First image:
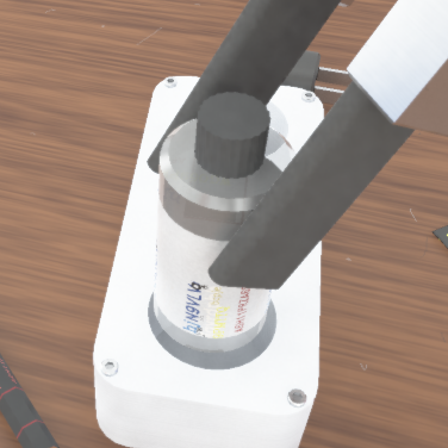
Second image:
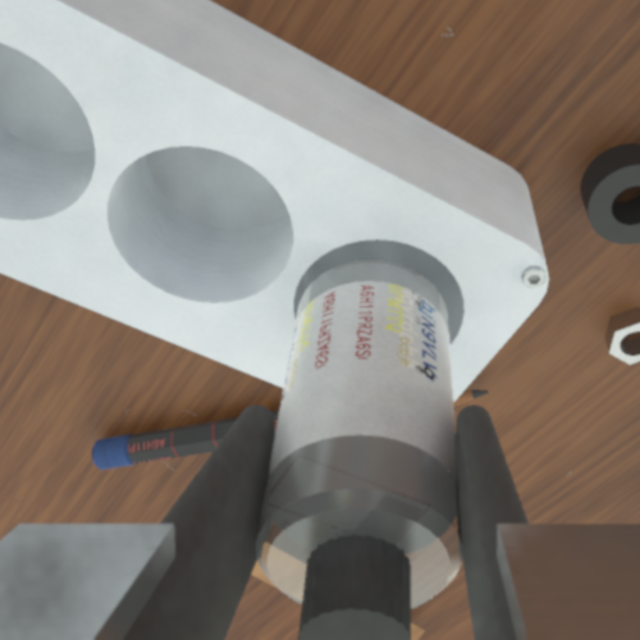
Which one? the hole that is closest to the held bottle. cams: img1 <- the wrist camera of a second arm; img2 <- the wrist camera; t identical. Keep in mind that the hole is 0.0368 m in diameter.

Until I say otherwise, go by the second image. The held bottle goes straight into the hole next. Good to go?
Yes. It's lined up and straight, so guide it straight in.
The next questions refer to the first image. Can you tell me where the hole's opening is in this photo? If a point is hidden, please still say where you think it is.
(211, 313)
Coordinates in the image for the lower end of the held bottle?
(209, 308)
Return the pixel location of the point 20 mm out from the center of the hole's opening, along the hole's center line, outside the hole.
(217, 271)
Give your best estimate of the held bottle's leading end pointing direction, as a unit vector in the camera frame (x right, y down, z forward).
[0.03, 0.68, 0.73]
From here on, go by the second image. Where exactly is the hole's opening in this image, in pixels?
(379, 311)
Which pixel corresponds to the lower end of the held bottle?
(373, 316)
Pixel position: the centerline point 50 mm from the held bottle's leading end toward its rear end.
(362, 504)
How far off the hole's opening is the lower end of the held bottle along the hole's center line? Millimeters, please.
1 mm
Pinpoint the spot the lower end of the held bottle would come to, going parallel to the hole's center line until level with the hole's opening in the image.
(373, 312)
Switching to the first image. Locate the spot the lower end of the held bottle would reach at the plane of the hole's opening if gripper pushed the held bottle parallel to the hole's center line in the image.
(208, 310)
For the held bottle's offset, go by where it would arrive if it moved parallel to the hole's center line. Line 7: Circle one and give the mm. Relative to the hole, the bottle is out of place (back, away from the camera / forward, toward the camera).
Back, away from the camera, 1 mm
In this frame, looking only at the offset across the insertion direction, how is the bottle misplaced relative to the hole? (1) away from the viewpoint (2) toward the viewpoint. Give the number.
1
